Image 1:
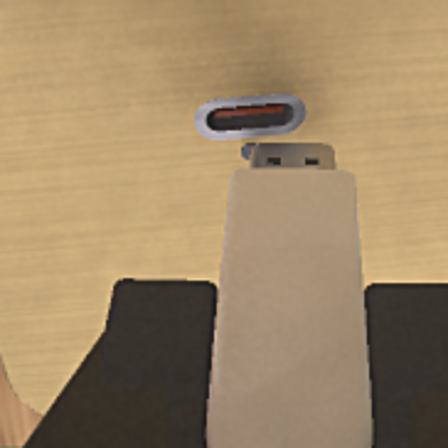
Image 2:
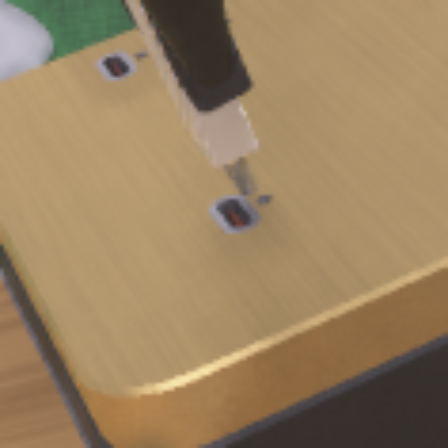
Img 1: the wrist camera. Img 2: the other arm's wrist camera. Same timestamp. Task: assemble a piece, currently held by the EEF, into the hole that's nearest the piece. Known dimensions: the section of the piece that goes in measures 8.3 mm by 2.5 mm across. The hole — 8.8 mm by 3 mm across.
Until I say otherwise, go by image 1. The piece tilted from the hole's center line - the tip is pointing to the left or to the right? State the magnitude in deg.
Right, 8.1°
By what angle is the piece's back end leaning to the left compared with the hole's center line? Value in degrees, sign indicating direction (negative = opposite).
+8.1
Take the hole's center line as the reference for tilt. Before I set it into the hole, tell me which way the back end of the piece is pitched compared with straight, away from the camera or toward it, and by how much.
Toward the camera by 7.9°
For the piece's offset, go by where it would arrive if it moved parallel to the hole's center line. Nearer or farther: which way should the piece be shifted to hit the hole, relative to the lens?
Nearer
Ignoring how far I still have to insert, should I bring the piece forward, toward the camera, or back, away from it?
I should bring it forward.
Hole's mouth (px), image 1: [250, 116]
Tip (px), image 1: [292, 151]
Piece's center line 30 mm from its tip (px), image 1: [290, 382]
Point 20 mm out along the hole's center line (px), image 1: [279, 269]
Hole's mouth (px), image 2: [234, 213]
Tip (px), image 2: [241, 179]
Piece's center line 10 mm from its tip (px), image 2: [215, 122]
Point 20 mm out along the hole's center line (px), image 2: [188, 79]
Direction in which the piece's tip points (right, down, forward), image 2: [0.23, 0.70, 0.67]
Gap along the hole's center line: 2 mm
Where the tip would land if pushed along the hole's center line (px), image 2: [246, 193]
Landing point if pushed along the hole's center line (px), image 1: [289, 137]
